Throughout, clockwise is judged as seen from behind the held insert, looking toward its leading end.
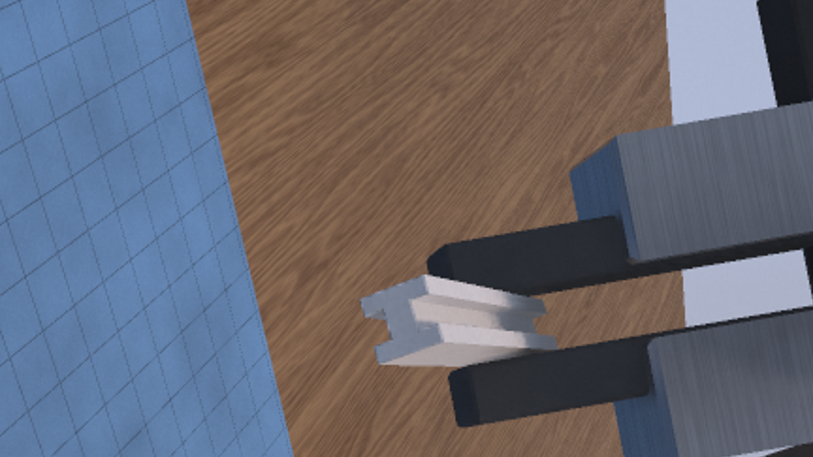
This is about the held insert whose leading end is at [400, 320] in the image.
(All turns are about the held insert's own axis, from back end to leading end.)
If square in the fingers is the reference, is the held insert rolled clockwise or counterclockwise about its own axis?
Clockwise
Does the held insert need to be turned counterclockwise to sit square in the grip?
Yes
